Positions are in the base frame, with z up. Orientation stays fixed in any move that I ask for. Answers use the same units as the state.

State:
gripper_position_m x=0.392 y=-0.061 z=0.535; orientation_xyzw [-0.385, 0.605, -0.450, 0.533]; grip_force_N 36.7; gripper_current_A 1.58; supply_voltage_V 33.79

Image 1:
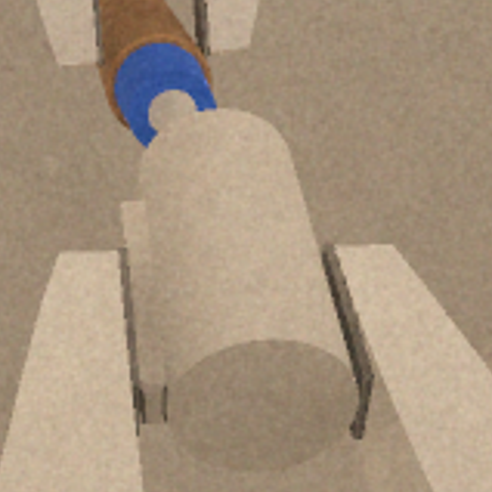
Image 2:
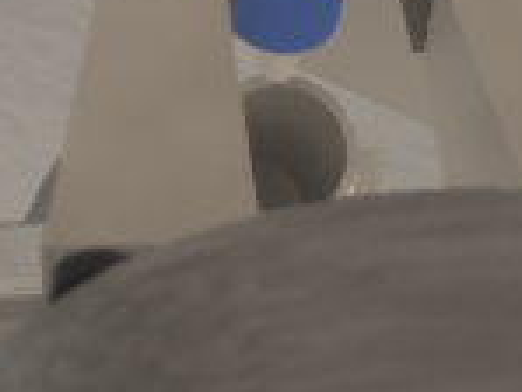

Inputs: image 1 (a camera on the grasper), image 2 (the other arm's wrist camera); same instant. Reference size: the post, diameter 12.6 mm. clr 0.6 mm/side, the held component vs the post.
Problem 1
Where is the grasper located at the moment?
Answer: x=0.392 y=-0.061 z=0.535
